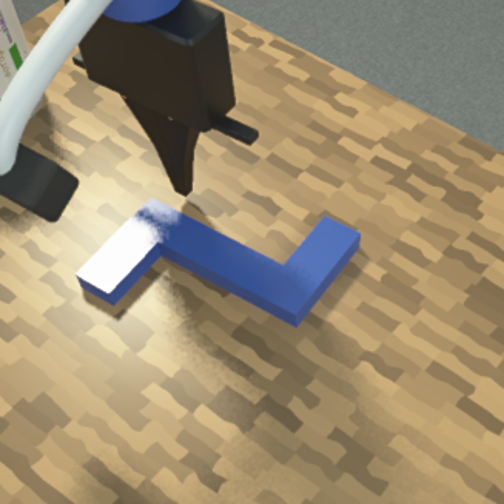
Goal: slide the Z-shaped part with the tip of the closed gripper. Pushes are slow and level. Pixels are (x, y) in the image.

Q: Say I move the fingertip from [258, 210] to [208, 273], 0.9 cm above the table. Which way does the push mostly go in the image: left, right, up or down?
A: down

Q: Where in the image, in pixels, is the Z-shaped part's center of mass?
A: [221, 260]

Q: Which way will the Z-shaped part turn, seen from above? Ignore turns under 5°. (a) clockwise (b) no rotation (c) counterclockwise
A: b
